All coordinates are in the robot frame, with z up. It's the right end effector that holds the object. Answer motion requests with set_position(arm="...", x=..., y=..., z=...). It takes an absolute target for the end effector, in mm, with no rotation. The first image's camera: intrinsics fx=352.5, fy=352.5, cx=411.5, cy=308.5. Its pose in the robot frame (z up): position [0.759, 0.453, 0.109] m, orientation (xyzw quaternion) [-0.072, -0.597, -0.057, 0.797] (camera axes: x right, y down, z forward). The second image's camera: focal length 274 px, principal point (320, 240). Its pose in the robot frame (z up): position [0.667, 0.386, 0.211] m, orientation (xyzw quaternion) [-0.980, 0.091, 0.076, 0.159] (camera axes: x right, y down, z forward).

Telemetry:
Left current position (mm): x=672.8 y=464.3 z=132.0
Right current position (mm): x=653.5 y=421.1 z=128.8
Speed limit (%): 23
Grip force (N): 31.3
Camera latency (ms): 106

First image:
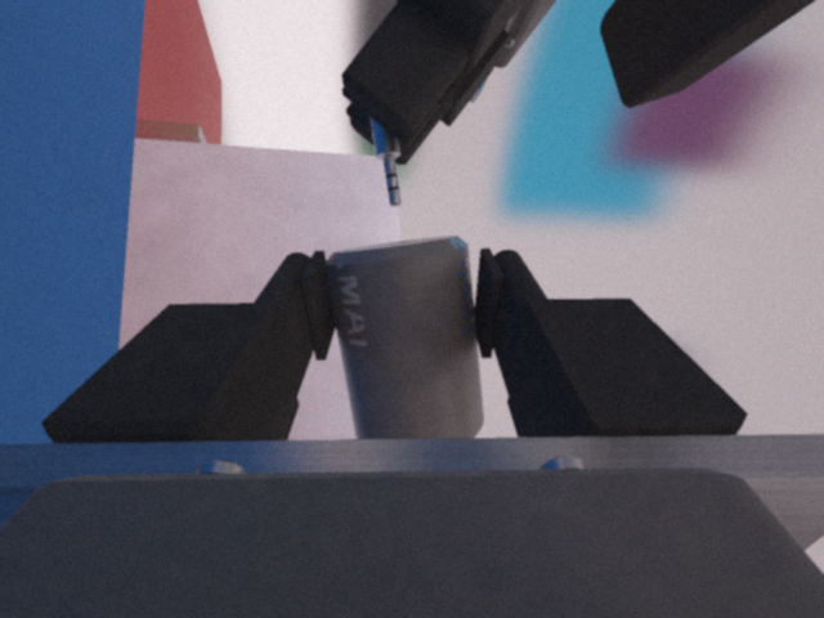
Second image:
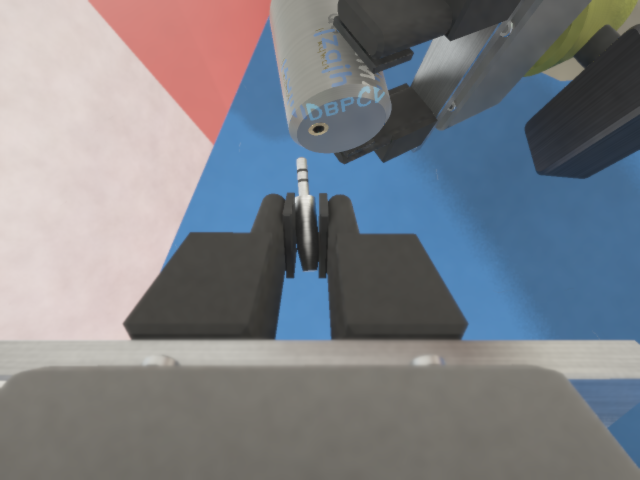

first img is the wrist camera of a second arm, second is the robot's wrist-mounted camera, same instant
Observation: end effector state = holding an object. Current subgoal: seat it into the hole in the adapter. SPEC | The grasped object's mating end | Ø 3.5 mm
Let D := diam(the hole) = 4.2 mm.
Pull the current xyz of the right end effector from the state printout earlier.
x=653.5 y=421.1 z=128.8
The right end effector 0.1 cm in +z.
set_position(arm="right", x=653.5, y=421.1, z=129.8)
